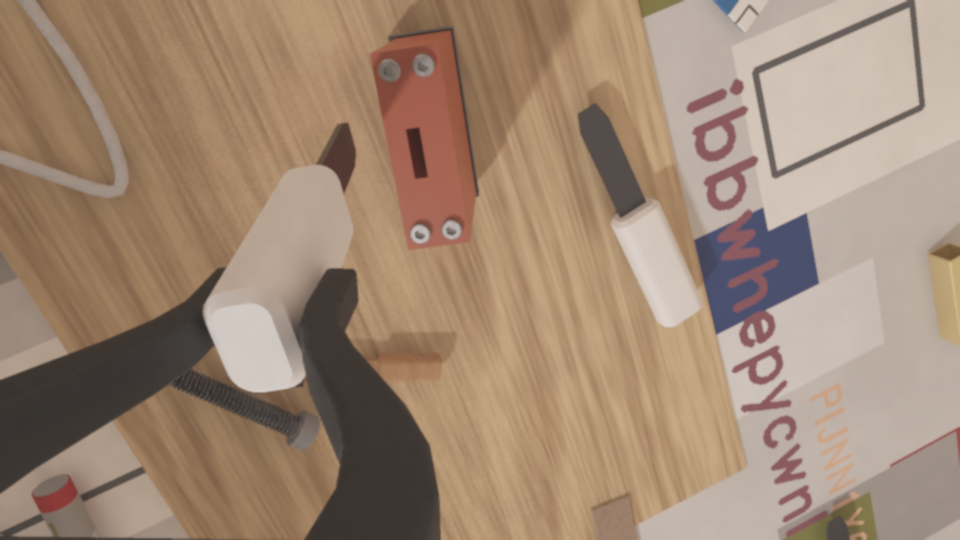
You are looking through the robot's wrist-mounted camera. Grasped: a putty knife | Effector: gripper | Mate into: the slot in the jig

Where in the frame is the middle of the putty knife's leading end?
(350, 136)
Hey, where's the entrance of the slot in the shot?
(417, 153)
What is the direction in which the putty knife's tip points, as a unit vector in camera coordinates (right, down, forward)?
[0.00, -0.49, 0.87]
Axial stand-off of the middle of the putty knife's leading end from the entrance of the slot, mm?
Hard to tell when looking along the axis: probably 0 to 20 mm. A side view would help.
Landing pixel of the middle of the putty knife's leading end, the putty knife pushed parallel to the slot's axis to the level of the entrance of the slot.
(352, 134)
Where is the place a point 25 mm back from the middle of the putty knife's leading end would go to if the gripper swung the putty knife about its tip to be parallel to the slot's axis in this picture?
(333, 154)
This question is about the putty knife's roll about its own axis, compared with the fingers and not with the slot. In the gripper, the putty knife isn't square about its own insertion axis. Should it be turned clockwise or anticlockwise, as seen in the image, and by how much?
clockwise, 9.8°
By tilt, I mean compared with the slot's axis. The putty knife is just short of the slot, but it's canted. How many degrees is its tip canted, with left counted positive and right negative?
+1.5°
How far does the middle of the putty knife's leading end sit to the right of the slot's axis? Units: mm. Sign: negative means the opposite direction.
-19.8
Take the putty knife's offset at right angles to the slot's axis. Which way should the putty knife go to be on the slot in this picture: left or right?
right
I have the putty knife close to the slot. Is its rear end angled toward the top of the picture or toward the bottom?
Bottom
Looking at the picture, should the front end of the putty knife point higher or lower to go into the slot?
lower
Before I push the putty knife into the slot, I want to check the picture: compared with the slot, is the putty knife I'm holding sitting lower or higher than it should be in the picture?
higher
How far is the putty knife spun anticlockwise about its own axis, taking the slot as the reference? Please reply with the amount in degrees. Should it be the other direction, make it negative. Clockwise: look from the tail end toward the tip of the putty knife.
+1.8
